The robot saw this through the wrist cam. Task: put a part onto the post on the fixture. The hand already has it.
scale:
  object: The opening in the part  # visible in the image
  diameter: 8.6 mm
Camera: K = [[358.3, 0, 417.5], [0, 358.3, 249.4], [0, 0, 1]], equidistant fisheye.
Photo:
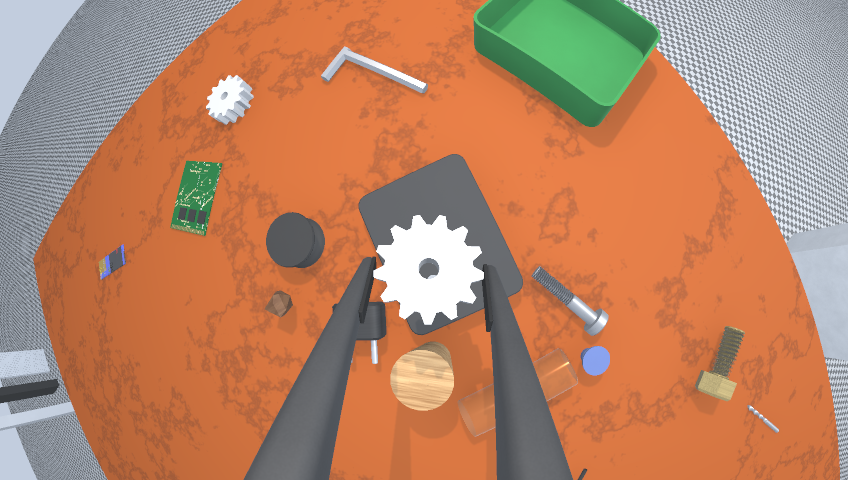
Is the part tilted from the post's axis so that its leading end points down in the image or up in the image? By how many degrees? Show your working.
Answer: Leading end at (428, 272)
10 mm back along its center line: (428, 270)
If it were straight, that would be at (425, 271)
The difference has a component of 1.3 px up in the image
At about 2.34 px/mm, that's 1.3 / 2.34 = 0.6 mm
Its tail end leans asin(0.6 / 10) = 3° that way, so its leading end points down in the image
Answer: Down, 3°
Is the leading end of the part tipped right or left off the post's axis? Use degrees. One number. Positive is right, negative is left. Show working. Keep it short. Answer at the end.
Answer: Leading end at (428, 272)
10 mm back along its center line: (428, 270)
If it were straight, that would be at (425, 271)
The difference has a component of 2.8 px right
At about 2.32 px/mm, that's 2.8 / 2.32 = 1.2 mm
Its tail end leans asin(1.2 / 10) = 7° that way, so its leading end points left
Answer: -7
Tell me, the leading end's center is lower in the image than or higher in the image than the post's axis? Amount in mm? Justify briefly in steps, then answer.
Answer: Leading end at (428, 272), post at (433, 281)
Gap along the axis ≈ 28.1 mm
Pushed straight on, it lands at (434, 273)
Its miss has a component of 7.2 px up in the image
Scale that way ≈ 1.88 px/mm
Offset = 7.2 / 1.88 = 3.8 mm
Answer: Higher, 3.8 mm
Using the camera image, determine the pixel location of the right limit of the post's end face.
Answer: (439, 280)
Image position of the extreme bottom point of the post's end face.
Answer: (433, 287)
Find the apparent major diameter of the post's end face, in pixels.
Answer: 12 px
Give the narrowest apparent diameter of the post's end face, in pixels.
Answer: 12 px
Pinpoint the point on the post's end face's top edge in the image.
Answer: (433, 274)
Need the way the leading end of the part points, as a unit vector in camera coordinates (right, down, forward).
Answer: [0.02, 0.15, 0.99]
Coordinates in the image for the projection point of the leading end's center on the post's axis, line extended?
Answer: (426, 280)
